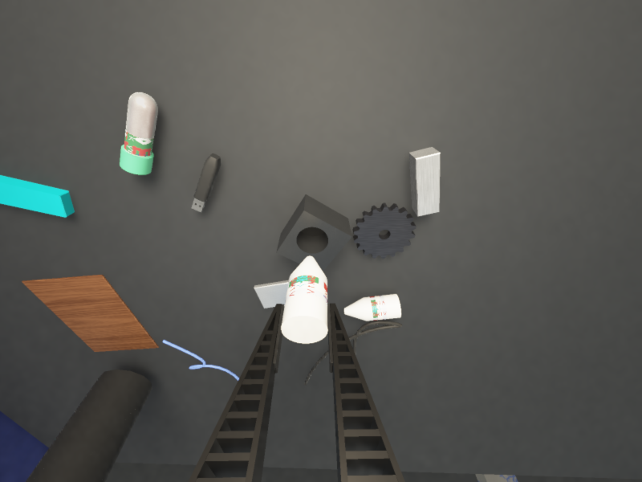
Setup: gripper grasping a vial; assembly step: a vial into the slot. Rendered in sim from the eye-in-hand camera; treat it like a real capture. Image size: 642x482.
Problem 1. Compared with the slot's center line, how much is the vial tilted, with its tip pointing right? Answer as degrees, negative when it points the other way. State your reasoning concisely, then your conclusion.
Tip at x=309, y=259
50 mm back along its center line: x=305, y=317
If it were straight, that would be at x=307, y=315
The difference has a component of 1.7 px left
At about 1.8 px/mm, that's 1.7 / 1.8 = 0.9 mm
Its tail end leans asin(0.9 / 50) = 1° that way, so its tip points right
Answer: +1

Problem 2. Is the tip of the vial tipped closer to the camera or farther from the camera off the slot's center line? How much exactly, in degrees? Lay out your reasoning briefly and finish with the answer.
Tip at x=309, y=259
50 mm back along its center line: x=305, y=317
If it were straight, that would be at x=307, y=315
The difference has a component of 2.1 px farther from the camera
At about 1.18 px/mm, that's 2.1 / 1.18 = 1.8 mm
Its tail end leans asin(1.8 / 50) = 2° that way, so its tip points closer to the camera
Answer: 2° closer
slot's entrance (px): x=312, y=240
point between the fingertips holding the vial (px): x=306, y=308
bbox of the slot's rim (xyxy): [296, 227, 328, 253]
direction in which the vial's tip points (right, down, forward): [0.01, -0.59, 0.81]
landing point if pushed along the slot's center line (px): x=310, y=239
